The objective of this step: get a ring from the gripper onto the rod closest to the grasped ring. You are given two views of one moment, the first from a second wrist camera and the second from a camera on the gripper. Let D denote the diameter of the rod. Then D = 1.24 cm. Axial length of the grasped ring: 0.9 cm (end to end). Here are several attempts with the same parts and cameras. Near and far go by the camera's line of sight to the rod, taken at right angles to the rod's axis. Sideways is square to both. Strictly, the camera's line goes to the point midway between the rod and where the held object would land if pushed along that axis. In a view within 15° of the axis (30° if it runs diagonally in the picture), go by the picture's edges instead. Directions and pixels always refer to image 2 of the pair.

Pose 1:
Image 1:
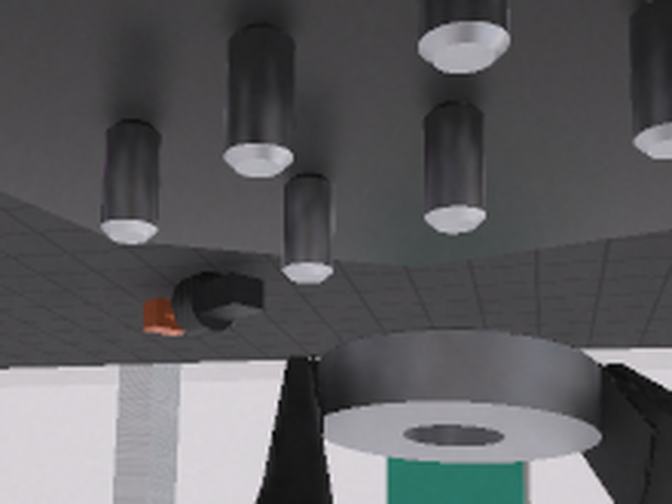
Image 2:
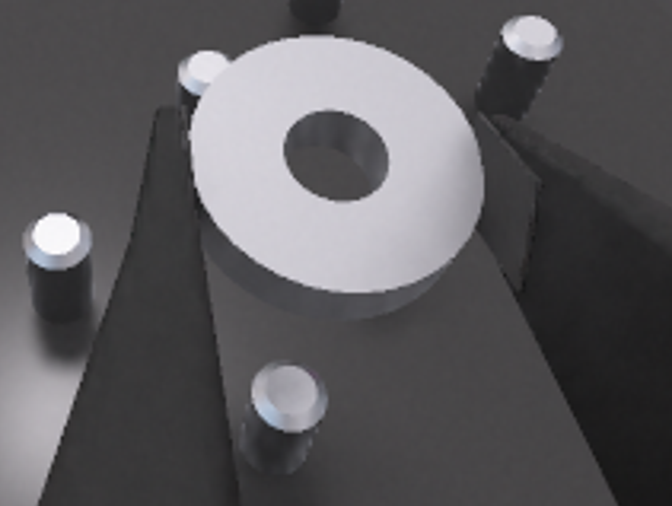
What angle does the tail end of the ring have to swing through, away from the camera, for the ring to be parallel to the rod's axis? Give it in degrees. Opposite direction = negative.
+3

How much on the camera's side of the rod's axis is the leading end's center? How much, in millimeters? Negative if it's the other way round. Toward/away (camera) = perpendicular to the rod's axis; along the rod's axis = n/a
-11.3

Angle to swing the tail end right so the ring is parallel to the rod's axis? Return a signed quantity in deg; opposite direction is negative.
-4

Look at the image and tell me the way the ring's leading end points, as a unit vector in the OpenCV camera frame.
[-0.05, 0.54, 0.84]

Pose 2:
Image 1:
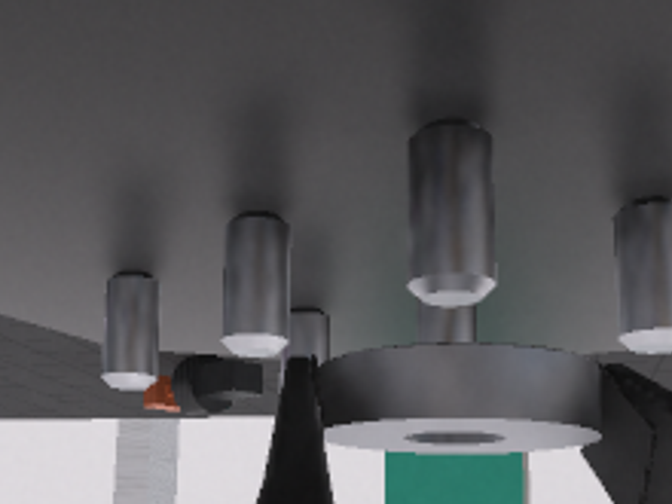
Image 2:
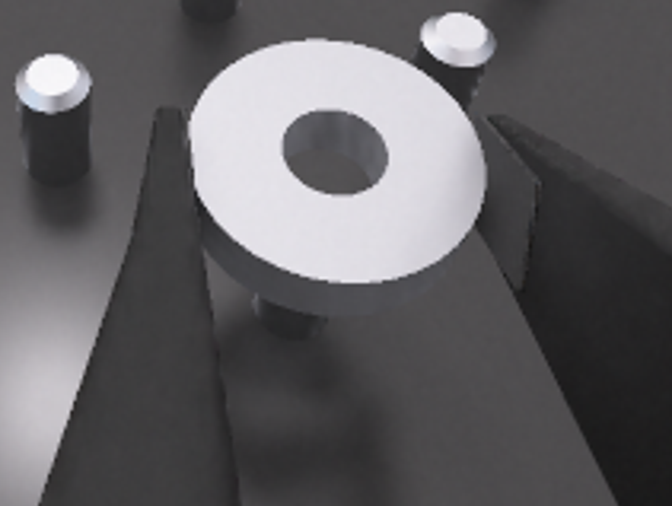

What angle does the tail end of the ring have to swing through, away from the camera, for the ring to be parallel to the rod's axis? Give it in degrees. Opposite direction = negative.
0

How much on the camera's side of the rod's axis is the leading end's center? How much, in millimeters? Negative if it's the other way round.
-0.1

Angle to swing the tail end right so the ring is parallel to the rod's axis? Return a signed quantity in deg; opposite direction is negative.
0

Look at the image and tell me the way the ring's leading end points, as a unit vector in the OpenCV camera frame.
[-0.01, 0.60, 0.80]

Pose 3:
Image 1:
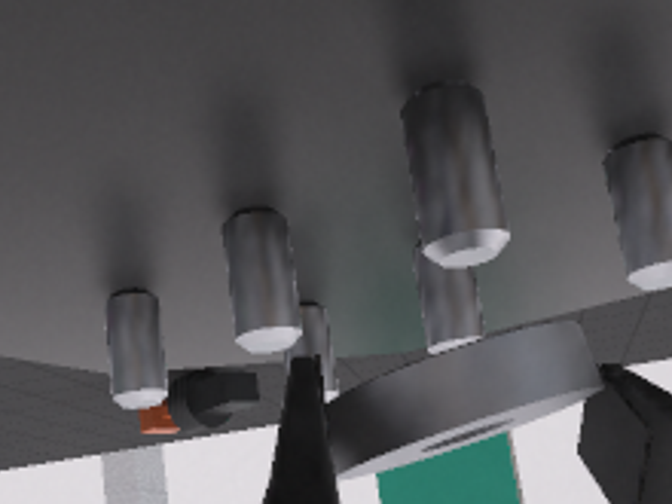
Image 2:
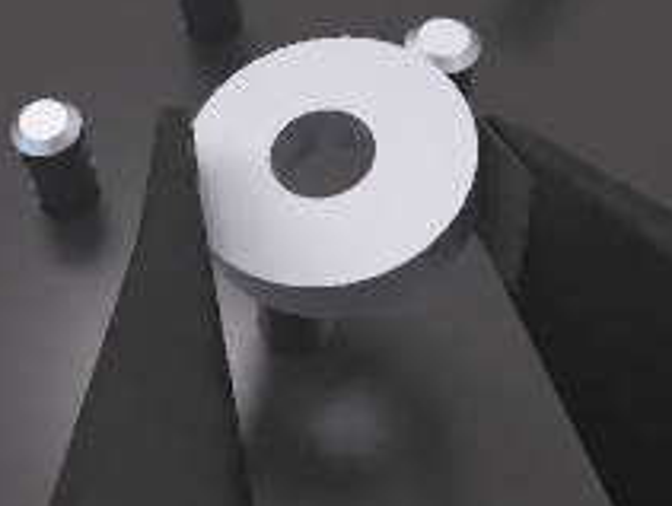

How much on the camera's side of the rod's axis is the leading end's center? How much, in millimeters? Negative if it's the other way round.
-1.7

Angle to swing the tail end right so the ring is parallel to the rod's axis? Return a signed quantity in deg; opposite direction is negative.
+11

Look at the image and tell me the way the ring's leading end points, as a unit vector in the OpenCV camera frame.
[0.33, 0.57, 0.76]

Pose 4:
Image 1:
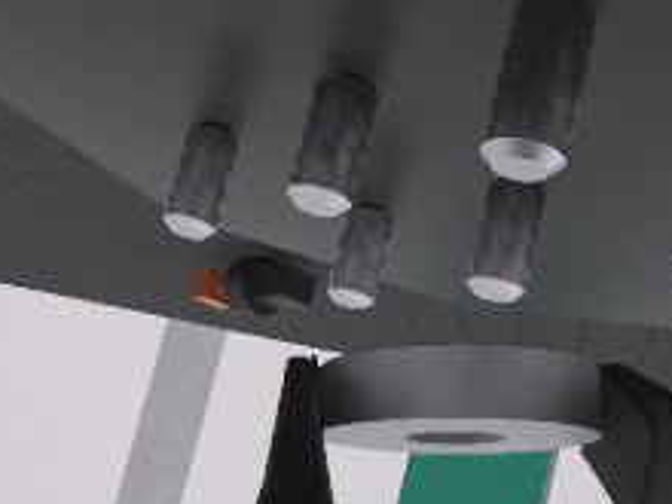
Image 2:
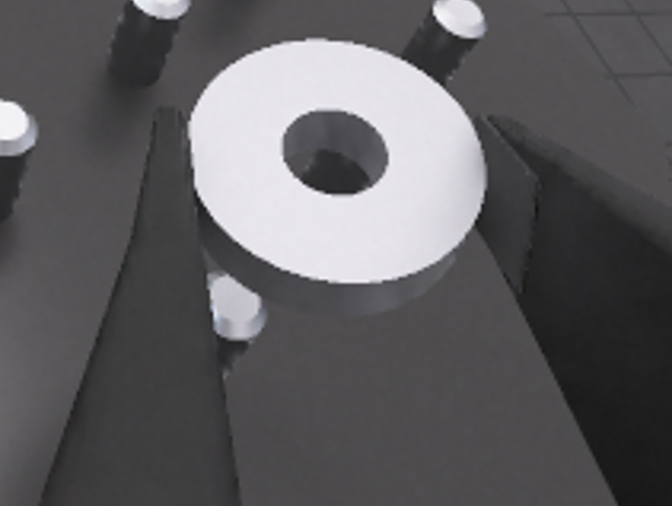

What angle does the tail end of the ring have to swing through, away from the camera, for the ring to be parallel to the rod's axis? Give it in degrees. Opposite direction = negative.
+9

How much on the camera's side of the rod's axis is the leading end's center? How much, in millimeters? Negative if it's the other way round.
-1.4

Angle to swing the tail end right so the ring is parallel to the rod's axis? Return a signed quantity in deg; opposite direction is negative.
+10

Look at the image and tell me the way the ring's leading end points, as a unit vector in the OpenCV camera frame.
[0.00, 0.60, 0.80]

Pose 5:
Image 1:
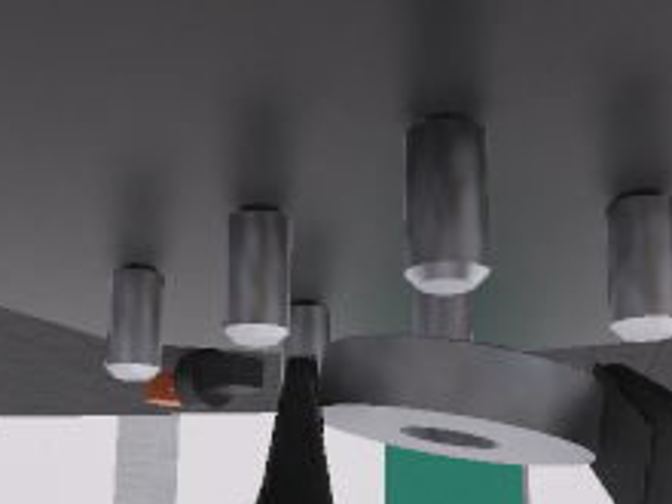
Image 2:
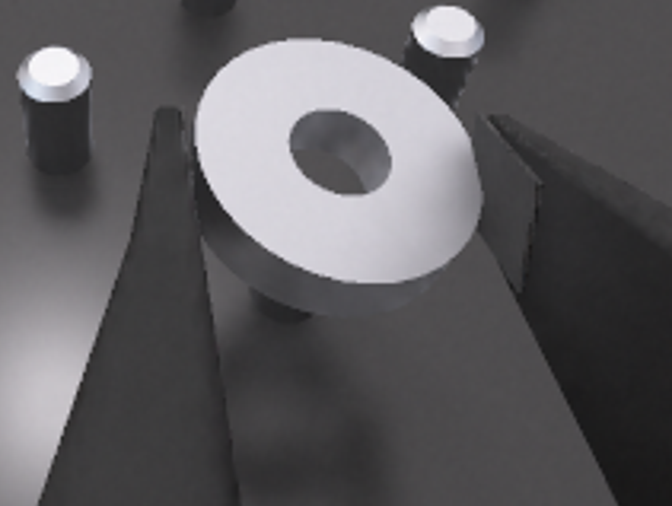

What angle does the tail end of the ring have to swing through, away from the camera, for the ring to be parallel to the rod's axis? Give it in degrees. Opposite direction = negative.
-3

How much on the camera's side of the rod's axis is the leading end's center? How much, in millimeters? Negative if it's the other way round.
+4.4

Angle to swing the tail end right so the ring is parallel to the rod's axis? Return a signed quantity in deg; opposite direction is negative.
-9

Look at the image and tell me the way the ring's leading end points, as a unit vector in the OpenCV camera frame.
[-0.16, 0.60, 0.78]
